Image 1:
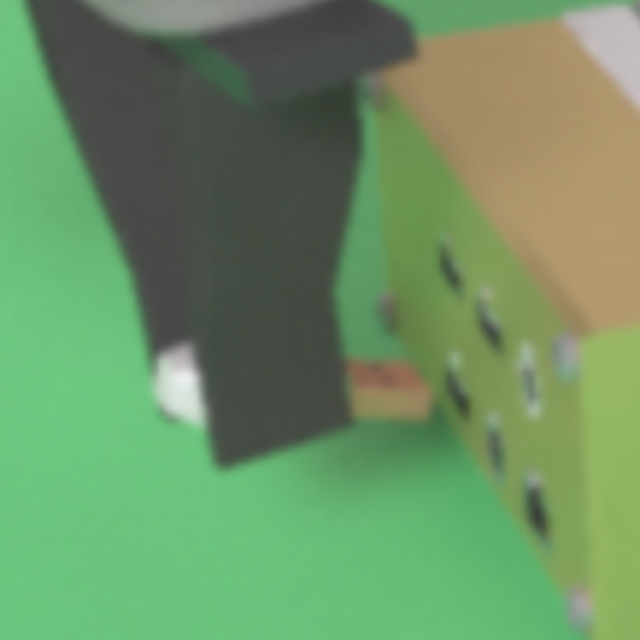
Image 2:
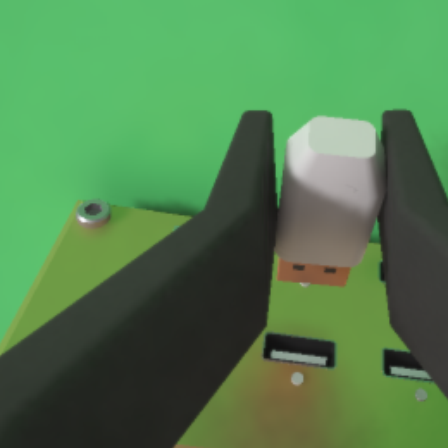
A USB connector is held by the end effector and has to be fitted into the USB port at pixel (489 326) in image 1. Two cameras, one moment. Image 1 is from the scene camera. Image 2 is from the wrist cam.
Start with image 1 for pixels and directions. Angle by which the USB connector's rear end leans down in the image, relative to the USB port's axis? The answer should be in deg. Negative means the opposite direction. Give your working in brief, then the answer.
Tip at [418, 389]
30 mm back along its center line: [217, 384]
If it were straight, that would be at [214, 423]
The difference has a component of 37.6 px up in the image
At about 7.09 px/mm, that's 37.6 / 7.09 = 5.3 mm
Its rear end leans asin(5.3 / 30) = 10° that way, so its tip points down in the image
Final answer: -10

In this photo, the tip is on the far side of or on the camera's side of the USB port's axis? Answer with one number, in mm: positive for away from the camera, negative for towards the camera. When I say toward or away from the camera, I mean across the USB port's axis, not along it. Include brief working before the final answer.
Image 1: tip at [418, 389], USB port at [489, 326]
Image 2: tip at [311, 272], USB port at [299, 350]
Let g be the gap along the axis, d the offset away from image 1's camera, and s the offset downward in image 1
s ≈ 7.3 mm
In image 1 it looks 11.5 mm out along the axis: 0.97 g + 0.23 d = 11.5
In image 2 it looks -1.1 mm across the axis (right is positive): 0.84 d - 0.54 s = -1.1
Solving: g = 11.1 mm, d = 3.4 mm
Final answer: 3.4

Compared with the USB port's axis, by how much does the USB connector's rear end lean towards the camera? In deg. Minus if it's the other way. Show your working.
If it were straight, the USB connector would be seen about 78° from end-on
It's seen about 72° from end-on
Its rear end leans 78 - 72 = 6° towards the camera, so its tip points away from the camera
Final answer: 6

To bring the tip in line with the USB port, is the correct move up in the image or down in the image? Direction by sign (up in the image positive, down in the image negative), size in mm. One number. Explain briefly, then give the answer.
Tip at [418, 389], USB port at [489, 326]
Gap along the axis ≈ 11.1 mm
Pushed straight in, it lands at [492, 377]
Its miss has a component of 51.2 px down in the image
Scale that way ≈ 6.98 px/mm
Offset = 51.2 / 6.98 = 7.3 mm
Final answer: 7.3
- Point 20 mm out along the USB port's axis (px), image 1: [354, 348]
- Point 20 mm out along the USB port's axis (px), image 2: [317, 277]
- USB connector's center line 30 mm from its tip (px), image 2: [334, 171]
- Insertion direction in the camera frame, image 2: [-0.16, 0.81, 0.57]
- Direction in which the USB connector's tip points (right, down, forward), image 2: [-0.12, 0.68, 0.73]
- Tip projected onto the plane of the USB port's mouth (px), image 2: [302, 310]

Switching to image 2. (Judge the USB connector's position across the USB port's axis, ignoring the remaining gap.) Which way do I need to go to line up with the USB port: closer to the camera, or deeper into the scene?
Closer to the camera.

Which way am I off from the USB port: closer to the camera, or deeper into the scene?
Deeper into the scene.
